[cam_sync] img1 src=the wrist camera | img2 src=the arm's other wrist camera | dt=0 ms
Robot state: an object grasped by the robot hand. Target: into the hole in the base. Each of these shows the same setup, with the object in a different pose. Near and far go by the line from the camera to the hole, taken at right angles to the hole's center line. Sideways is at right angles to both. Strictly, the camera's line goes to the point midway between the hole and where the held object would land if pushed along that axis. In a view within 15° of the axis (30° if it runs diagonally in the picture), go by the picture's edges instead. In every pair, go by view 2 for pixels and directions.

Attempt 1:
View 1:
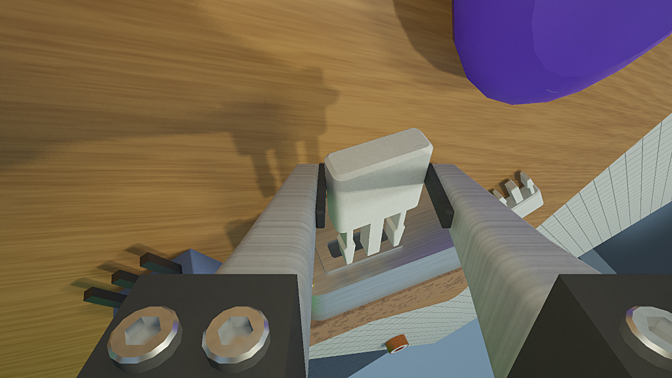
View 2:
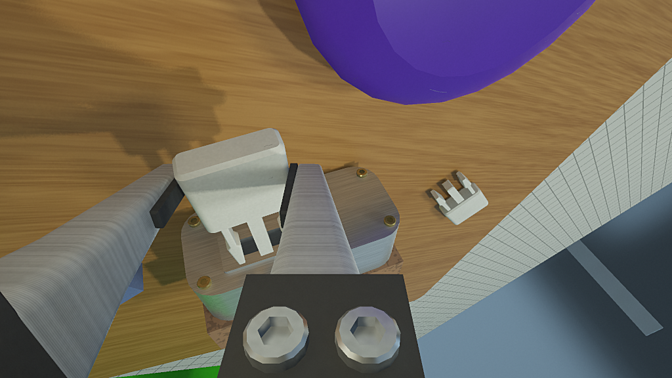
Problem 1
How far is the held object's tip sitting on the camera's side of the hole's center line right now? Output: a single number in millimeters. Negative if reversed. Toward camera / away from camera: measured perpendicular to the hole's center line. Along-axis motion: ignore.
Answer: 7
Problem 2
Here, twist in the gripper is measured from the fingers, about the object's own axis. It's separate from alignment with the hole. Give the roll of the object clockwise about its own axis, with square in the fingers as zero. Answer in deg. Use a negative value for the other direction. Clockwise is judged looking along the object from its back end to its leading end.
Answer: -21.9
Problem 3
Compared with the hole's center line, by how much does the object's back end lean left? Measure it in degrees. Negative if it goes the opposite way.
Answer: 2.3
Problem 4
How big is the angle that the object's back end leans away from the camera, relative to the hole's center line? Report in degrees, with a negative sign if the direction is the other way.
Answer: -0.2
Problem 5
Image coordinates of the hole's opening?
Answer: (262, 241)
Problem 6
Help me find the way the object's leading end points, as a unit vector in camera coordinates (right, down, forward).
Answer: [0.03, 0.62, 0.79]

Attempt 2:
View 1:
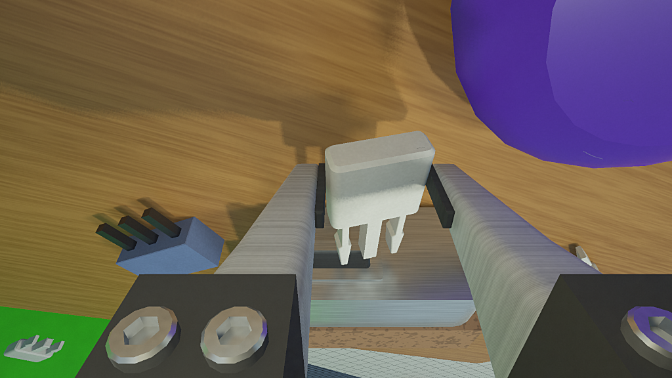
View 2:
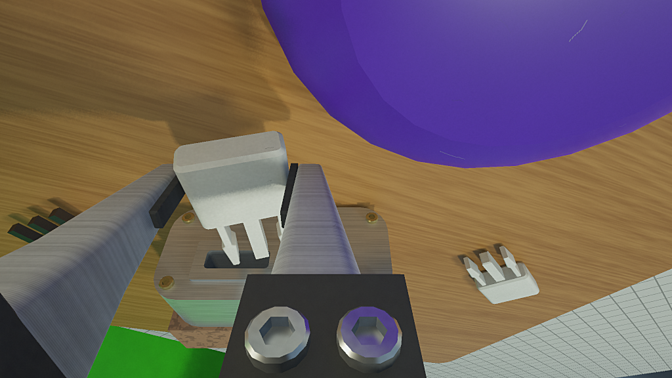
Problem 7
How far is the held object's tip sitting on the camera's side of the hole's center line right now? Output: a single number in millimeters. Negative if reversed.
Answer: 5
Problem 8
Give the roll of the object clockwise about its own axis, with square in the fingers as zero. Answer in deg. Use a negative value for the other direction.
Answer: -14.2
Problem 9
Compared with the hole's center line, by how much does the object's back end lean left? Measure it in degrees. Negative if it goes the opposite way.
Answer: 0.0
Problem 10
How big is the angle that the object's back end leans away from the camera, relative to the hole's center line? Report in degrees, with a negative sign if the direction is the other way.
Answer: 0.0
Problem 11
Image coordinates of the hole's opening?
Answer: (237, 259)
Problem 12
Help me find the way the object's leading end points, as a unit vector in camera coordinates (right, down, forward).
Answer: [0.00, 0.65, 0.76]

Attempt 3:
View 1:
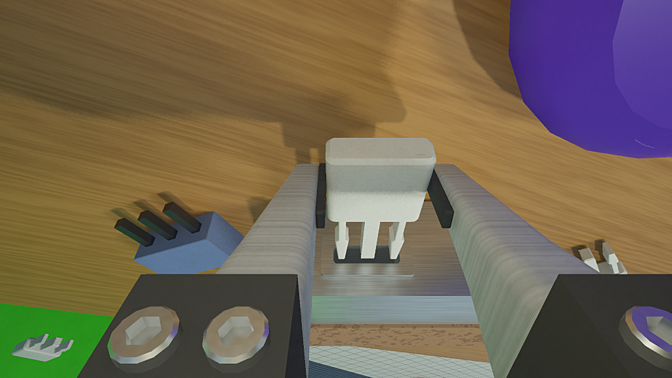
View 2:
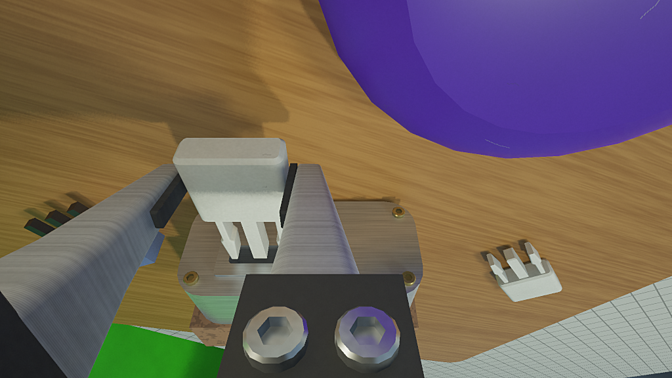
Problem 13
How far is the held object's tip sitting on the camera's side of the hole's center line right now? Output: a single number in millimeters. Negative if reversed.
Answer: 0
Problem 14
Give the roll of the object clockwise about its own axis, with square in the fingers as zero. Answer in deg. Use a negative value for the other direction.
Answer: 0.0
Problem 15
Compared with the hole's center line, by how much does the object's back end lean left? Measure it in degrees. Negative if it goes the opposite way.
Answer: 0.0
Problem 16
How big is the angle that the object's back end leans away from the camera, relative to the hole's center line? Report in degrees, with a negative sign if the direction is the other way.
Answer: 0.0
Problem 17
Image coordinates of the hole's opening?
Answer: (262, 254)
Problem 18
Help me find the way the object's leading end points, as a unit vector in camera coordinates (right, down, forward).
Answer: [0.00, 0.65, 0.76]

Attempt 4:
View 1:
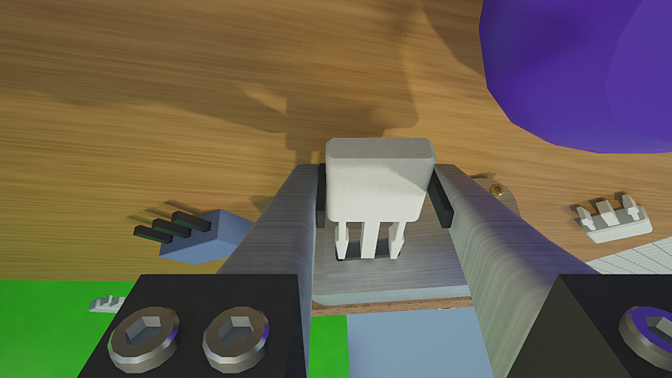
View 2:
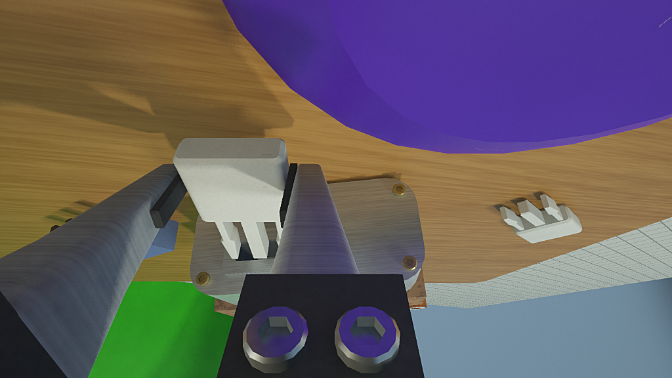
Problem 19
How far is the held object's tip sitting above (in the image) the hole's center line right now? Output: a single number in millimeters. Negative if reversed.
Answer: -2
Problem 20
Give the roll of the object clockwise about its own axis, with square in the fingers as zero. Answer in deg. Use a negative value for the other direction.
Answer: 0.0
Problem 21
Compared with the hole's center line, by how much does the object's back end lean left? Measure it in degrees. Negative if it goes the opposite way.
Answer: -7.1
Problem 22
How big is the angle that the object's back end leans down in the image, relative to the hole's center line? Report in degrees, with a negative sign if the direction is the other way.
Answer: -14.4
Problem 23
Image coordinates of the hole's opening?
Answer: (266, 249)
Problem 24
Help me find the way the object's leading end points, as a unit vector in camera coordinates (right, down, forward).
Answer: [0.00, 0.65, 0.76]

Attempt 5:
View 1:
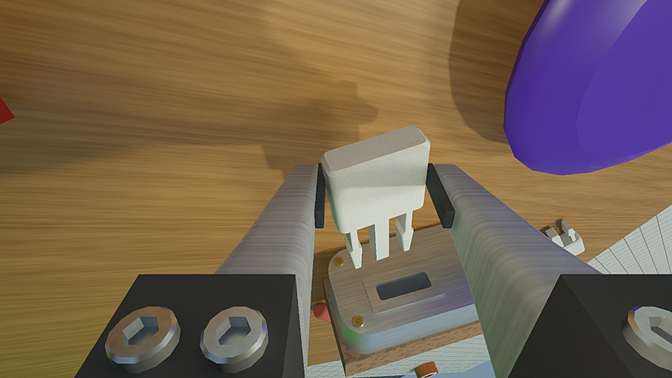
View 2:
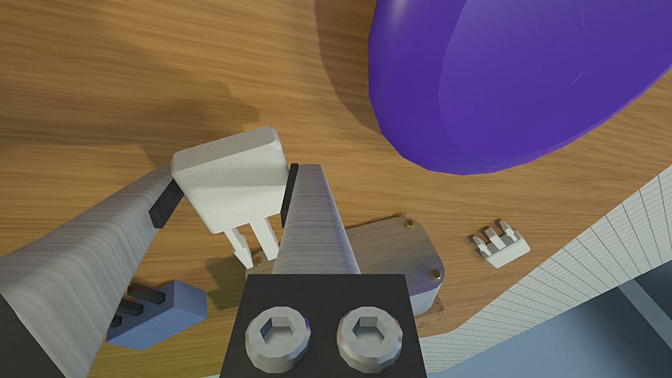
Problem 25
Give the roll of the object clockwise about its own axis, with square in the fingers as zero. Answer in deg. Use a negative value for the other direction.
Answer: -18.3
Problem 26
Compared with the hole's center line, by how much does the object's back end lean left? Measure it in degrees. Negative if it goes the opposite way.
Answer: 4.9
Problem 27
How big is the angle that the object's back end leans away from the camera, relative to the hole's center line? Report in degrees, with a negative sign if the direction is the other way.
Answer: 2.1
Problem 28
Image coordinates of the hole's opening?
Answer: (317, 285)
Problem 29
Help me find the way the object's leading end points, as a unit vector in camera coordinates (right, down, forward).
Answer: [0.11, 0.66, 0.75]

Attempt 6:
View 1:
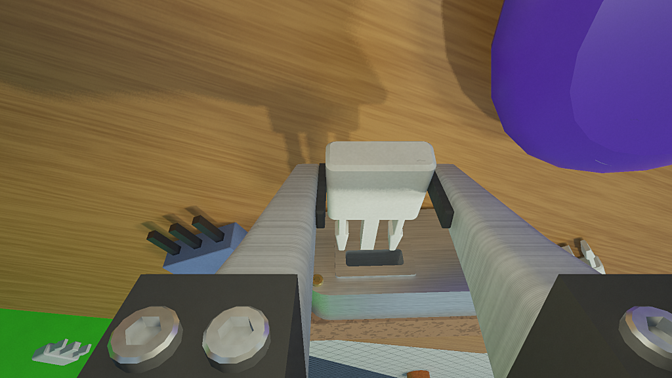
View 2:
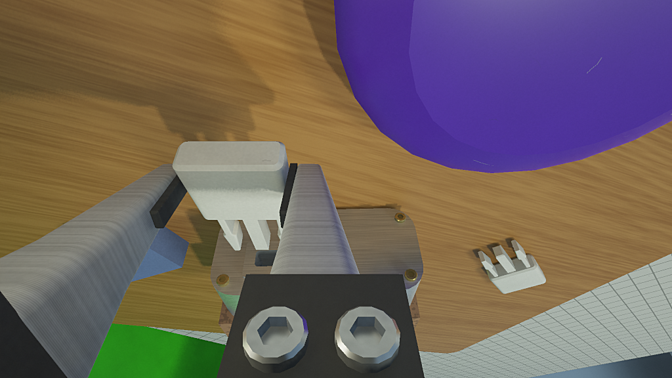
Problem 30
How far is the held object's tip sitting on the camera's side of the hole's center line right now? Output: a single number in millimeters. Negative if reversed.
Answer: 2
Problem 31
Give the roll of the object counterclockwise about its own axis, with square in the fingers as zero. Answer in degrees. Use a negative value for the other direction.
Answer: 0.0
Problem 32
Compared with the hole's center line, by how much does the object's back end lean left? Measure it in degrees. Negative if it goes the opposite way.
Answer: 2.0
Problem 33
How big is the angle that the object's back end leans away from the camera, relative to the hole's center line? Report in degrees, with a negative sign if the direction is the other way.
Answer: -5.4
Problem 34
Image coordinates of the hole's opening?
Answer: (284, 257)
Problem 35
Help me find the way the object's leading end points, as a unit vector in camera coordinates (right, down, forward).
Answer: [0.00, 0.57, 0.82]
